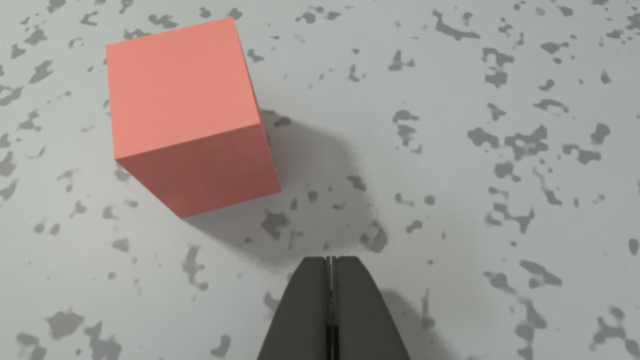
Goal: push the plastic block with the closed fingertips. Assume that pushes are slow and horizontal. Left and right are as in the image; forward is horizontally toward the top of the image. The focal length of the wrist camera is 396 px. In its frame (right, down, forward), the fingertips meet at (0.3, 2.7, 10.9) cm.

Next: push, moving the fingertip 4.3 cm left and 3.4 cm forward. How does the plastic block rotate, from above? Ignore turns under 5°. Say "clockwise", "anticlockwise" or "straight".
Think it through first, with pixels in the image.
The push goes from (331, 277) to (192, 168).
In the image, it goes mostly left.
The center of mass is at (204, 127). Projected to the push's height, it's at (214, 146).
The push's line passes below the center of mass.
Pushing left, below the center of mass, turns it clockwise.
Answer: clockwise

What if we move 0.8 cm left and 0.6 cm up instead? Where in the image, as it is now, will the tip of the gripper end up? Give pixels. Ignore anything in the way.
(301, 273)

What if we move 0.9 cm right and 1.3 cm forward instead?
(361, 230)
